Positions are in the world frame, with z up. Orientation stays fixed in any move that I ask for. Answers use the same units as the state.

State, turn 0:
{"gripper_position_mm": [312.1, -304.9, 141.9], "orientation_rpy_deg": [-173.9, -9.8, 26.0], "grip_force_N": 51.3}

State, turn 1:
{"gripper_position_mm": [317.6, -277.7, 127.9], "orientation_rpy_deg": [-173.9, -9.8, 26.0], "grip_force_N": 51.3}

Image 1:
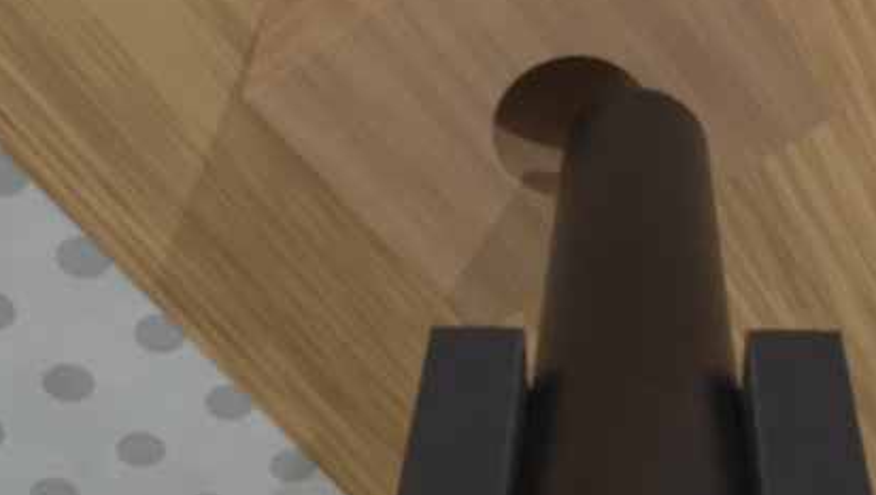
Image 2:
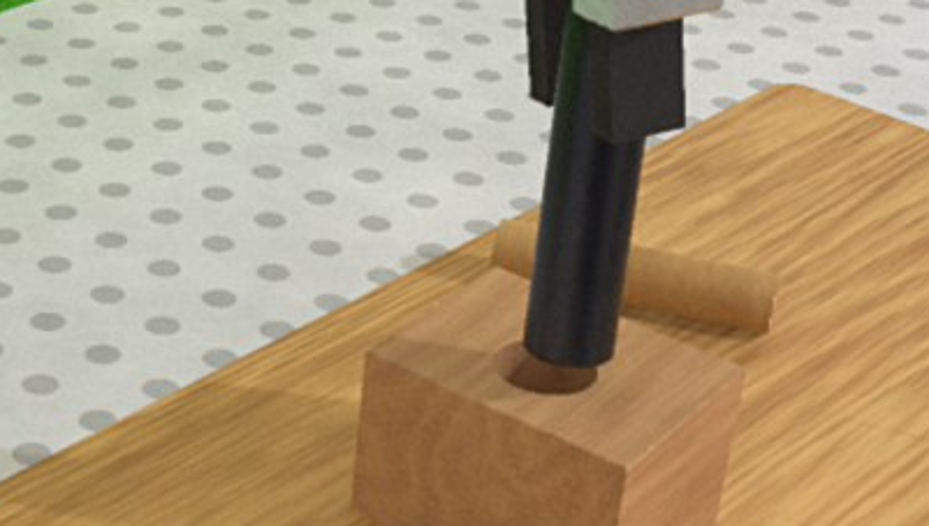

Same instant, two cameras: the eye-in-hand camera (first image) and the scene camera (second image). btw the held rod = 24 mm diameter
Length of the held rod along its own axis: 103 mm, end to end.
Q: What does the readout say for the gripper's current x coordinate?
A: 317.6
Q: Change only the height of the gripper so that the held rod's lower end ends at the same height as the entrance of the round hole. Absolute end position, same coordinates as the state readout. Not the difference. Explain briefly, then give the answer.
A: Now at [317.6, -277.7, 127.9]
Move by [0.0, 0.0, -10.0]
x: 317.6 + 0.0 = 317.6
y: -277.7 + 0.0 = -277.7
z: 127.9 - 10.0 = 117.9
=> [317.6, -277.7, 117.9]
